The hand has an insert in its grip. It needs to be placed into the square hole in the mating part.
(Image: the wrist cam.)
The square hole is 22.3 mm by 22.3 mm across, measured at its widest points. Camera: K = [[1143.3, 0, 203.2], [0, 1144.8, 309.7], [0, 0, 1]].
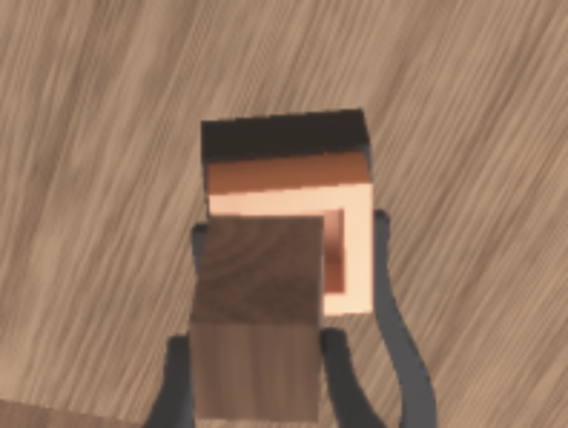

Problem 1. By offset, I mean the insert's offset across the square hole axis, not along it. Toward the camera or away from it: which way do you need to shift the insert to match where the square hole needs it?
Away

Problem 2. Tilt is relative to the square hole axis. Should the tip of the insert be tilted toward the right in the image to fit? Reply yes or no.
no

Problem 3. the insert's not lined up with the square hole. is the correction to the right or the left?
to the right

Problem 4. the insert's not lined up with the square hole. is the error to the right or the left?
to the left
